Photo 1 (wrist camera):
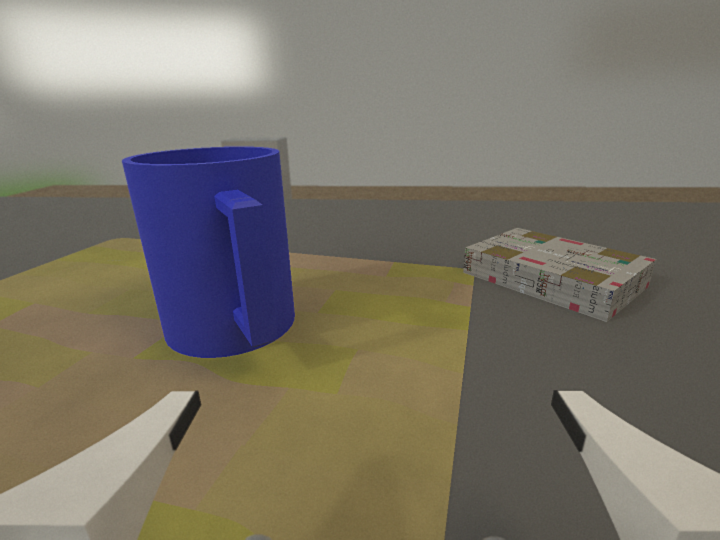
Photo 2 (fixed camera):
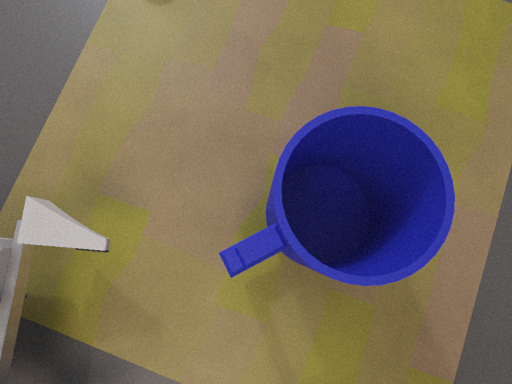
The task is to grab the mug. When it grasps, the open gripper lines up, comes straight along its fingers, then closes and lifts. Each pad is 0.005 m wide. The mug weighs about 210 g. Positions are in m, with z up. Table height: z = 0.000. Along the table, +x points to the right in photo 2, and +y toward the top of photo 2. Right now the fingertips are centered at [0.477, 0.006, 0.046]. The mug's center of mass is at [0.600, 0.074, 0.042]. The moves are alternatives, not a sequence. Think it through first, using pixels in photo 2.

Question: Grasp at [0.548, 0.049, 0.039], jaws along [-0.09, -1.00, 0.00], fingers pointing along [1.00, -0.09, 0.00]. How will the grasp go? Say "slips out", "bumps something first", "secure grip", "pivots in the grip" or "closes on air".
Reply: Open fingertips: [221, 345] and [239, 175]
Their height above the table: 0.039 m
Way in: clear.
The fingers overlap it by 0.002 m from their tips.
They meet a corner or a slope.
That's too steep for friction to hold.
Answer: slips out

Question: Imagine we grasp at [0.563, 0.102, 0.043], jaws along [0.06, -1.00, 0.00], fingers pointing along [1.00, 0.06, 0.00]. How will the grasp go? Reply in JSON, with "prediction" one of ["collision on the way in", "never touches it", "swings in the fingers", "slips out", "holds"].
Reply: Open fingertips: [252, 87] and [262, 245]
Their height above the table: 0.043 m
Way in: a finger hits the mug at [227, 251].
Answer: {"prediction": "collision on the way in"}

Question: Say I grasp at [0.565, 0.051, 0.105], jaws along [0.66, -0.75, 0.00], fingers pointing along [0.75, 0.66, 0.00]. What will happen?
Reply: Open fingertips: [181, 166] and [354, 363]
Their height above the table: 0.105 m
Way in: clear.
Between the pads: nothing. They close 0.019 m to the side of it.
Answer: The fingers miss it, and close on air.
